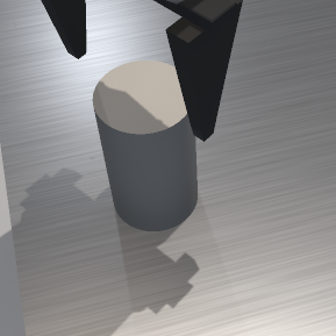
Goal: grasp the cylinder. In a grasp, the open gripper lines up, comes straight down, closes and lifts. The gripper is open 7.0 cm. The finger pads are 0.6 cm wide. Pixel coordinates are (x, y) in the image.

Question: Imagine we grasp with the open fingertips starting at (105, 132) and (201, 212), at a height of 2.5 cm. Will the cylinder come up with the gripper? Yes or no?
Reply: Yes
